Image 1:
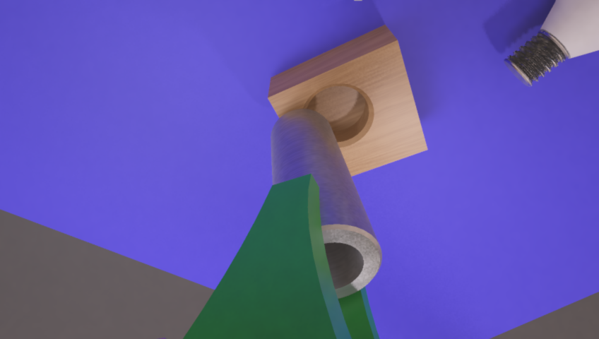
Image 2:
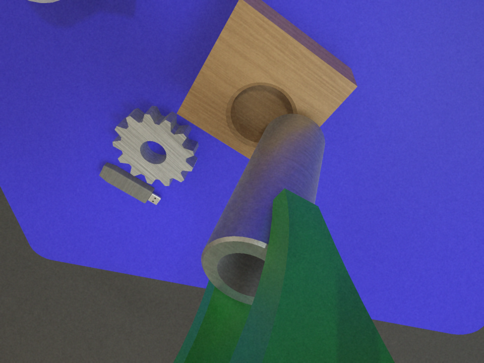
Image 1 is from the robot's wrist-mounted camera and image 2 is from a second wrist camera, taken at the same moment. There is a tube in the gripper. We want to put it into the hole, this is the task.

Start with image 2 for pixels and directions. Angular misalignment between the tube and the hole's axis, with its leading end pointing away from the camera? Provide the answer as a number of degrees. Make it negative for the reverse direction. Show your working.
If it were straight, the tube would be seen about 30° from end-on
It's seen about 30° from end-on
Its rear end leans 30 - 30 = 0°
Final answer: 0
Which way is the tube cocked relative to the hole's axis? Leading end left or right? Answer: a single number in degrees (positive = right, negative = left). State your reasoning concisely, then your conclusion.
Leading end at [293, 142]
50 mm back along its center line: [269, 211]
If it were straight, that would be at [289, 216]
The difference has a component of 19.7 px left
At about 2.92 px/mm, that's 19.7 / 2.92 = 6.7 mm
Its rear end leans asin(6.7 / 50) = 8° that way, so its leading end points right
Final answer: 8
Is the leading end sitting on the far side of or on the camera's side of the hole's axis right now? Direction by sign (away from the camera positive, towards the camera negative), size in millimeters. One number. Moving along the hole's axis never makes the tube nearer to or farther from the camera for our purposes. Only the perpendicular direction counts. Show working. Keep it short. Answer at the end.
Image 2: leading end at [293, 142], hole at [261, 117]
Image 1: leading end at [301, 138], hole at [337, 117]
Let g be the gap along the axis, d the offset away from image 2's camera, and s the offset to the right in image 2
s ≈ 16.4 mm
In image 2 it looks 7.7 mm out along the axis: 0.45 g + 0.89 d - 0.11 s = 7.7
In image 1 it looks 5.5 mm out along the axis: 0.5 g - 0.66 d + 0.56 s = 5.5
Solving: g = 4.0 mm, d = 8.6 mm
Final answer: 8.6
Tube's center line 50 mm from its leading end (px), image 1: [316, 203]
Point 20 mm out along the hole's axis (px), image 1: [342, 141]
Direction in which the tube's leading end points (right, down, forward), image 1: [-0.09, -0.53, 0.85]
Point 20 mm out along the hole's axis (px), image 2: [255, 139]
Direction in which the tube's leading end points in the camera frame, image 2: [0.29, -0.57, 0.77]
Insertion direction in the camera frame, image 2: [0.15, -0.60, 0.78]
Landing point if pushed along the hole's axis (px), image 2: [293, 138]
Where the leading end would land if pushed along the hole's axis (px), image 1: [301, 133]
